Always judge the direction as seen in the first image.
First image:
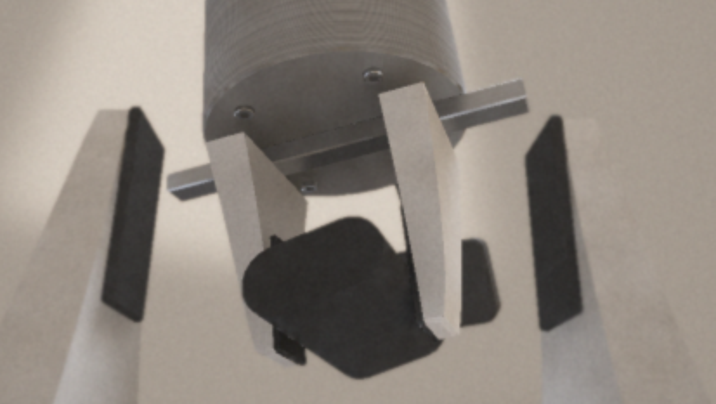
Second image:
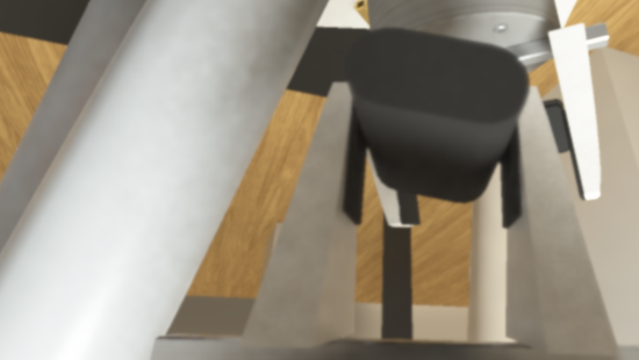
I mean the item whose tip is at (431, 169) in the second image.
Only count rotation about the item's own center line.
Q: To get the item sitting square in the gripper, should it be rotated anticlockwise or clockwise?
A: Clockwise
